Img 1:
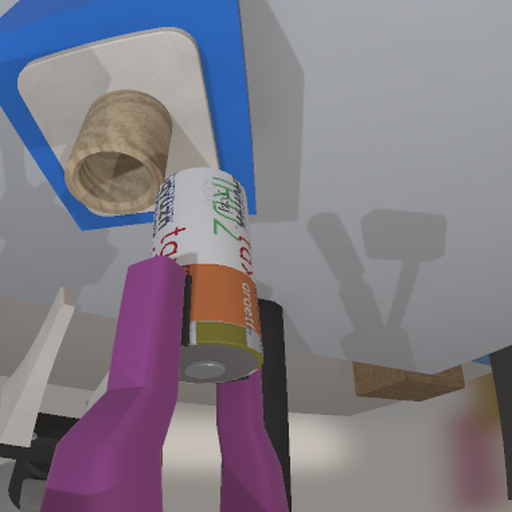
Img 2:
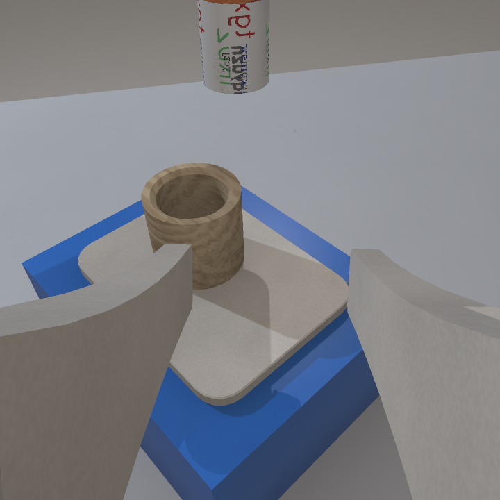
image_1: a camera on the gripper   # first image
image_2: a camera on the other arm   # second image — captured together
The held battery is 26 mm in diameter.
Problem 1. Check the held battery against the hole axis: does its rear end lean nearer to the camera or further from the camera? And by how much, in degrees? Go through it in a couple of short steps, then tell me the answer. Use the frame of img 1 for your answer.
If it were straight, the held battery would be seen about 48° from end-on
It's seen about 45° from end-on
Its rear end leans 48 - 45 = 3° nearer to the camera, so its leading end points further from the camera
Answer: 3° nearer
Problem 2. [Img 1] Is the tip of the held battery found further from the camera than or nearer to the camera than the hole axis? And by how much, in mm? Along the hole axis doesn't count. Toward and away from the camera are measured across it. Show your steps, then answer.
Img 1: leading end at (200, 200), hole at (113, 182)
Img 2: leading end at (236, 81), hole at (191, 191)
Let g be the gap along the axis, d the offset away from img 1's camera, and s the offset to the right in img 1
s ≈ 29.3 mm
In img 1 it looks -0.8 mm out along the axis: 0.74 g + 0.67 d - 0.09 s = -0.8
In img 2 it looks 41.0 mm out along the axis: 0.79 g - 0.6 d + 0.12 s = 41.0
Solving: g = 26.9 mm, d = -27.0 mm
Answer: 27.0 mm nearer
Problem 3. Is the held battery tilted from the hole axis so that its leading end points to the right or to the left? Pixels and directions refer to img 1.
left
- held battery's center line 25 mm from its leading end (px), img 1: (202, 271)
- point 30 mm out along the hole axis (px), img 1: (98, 247)
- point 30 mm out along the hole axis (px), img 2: (182, 122)
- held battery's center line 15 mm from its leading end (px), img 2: (234, 42)
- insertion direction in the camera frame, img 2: [0.02, 0.71, 0.70]
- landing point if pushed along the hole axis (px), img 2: (238, 140)
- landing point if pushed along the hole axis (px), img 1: (204, 141)
